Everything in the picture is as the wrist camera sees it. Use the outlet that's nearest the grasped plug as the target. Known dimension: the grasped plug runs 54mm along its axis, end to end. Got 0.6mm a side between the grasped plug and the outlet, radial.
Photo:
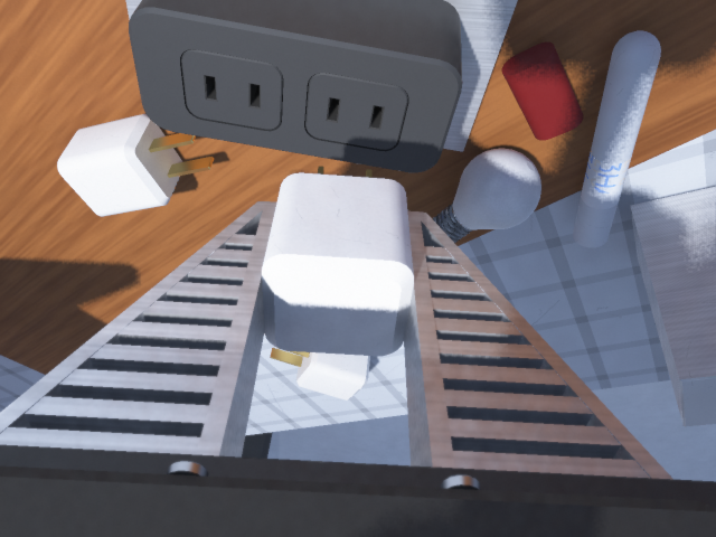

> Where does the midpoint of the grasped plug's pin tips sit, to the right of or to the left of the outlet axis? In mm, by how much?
0 mm
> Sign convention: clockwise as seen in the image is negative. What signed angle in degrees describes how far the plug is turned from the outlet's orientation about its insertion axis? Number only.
4
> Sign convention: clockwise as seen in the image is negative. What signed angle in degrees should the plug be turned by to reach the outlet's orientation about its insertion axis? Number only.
-4
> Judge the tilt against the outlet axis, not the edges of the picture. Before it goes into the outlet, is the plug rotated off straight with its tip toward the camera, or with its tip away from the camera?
It's rotated with its tip away from the camera.
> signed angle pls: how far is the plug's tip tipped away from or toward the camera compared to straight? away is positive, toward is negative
+12°
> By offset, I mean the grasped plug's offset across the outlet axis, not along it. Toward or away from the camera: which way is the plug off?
Away from the camera
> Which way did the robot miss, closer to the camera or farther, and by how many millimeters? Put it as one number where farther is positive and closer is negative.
+4 mm
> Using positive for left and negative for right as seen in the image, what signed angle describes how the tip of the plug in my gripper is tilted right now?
3°
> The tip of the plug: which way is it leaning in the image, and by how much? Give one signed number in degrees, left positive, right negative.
3°
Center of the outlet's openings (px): (355, 114)
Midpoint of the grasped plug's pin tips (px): (344, 177)
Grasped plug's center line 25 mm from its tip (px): (341, 232)
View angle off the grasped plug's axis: 30°
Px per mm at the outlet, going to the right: 3.5
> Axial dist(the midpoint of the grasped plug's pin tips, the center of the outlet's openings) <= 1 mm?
No
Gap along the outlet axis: 23 mm
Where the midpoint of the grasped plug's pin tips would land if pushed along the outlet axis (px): (353, 125)
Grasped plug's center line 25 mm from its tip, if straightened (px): (332, 246)
